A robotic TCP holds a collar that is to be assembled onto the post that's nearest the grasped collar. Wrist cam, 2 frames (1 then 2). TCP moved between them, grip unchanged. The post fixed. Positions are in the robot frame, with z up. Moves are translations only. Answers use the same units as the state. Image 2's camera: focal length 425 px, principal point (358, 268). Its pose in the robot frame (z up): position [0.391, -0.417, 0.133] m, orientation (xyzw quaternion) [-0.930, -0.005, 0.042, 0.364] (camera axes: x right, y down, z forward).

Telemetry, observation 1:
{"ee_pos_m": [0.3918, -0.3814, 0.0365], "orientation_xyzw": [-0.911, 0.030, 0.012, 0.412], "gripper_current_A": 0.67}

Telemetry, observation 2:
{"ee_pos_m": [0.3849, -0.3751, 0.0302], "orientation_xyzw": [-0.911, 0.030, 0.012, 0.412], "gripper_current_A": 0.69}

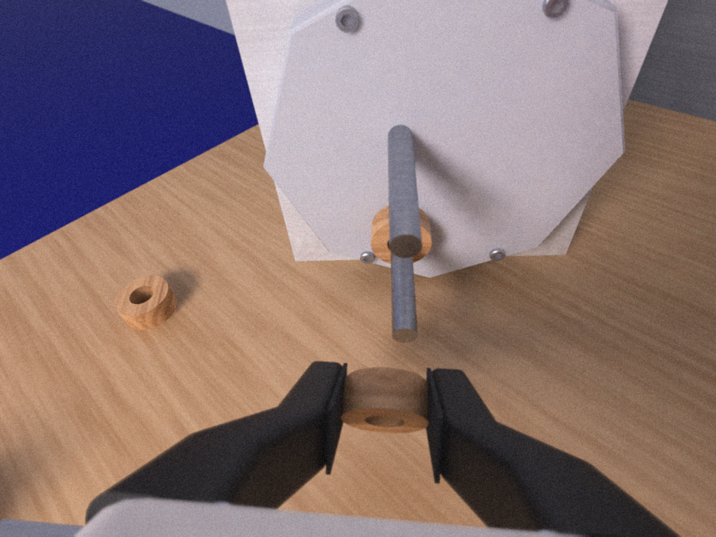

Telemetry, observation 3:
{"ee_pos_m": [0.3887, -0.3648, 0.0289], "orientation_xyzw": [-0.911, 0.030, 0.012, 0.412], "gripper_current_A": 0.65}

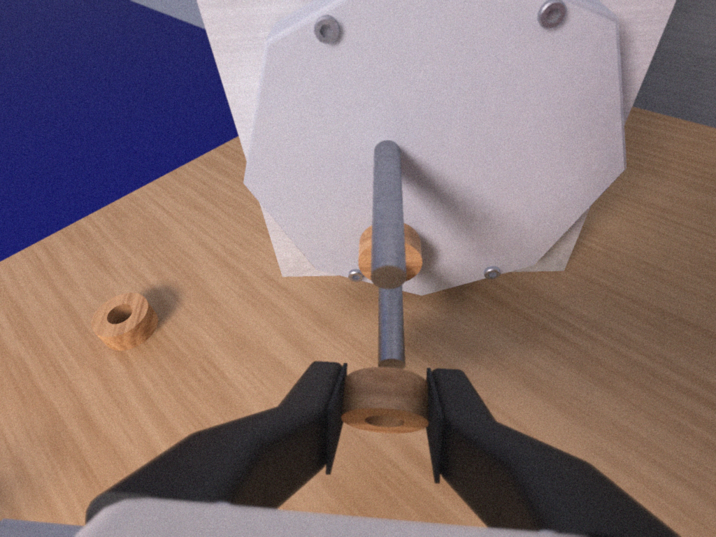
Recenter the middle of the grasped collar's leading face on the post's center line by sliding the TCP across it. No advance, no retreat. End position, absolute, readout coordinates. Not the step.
[0.3901, -0.3648, 0.0262]
